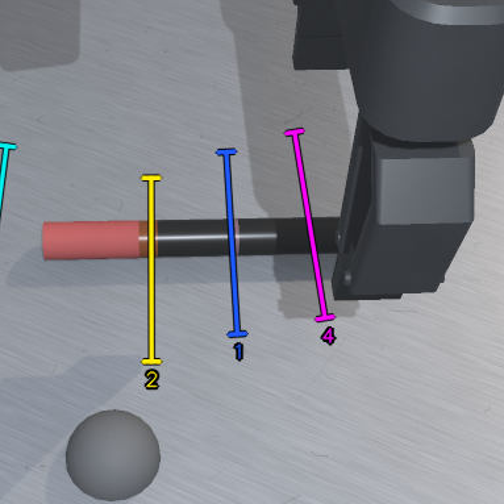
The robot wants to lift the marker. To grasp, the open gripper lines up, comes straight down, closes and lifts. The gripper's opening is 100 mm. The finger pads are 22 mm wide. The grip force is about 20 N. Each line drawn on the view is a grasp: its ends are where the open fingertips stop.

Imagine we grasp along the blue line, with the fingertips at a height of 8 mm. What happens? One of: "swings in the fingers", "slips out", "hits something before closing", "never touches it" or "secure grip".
secure grip
